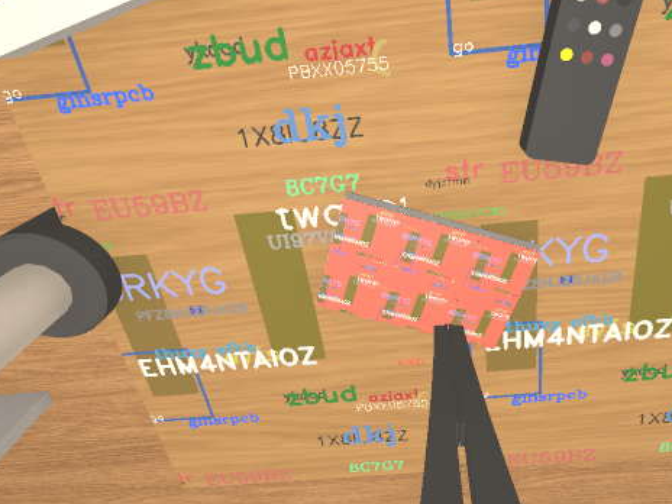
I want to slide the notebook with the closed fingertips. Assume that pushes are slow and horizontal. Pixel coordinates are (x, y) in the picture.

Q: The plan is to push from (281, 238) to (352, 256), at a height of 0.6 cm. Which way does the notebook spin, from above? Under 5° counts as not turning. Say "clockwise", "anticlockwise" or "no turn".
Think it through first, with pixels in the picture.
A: In the picture, it goes mostly right.
The center of mass is at (424, 274).
The push's line passes through the center of mass.
Pushing right, through the center of mass, slides it with almost no turn.
Answer: no turn
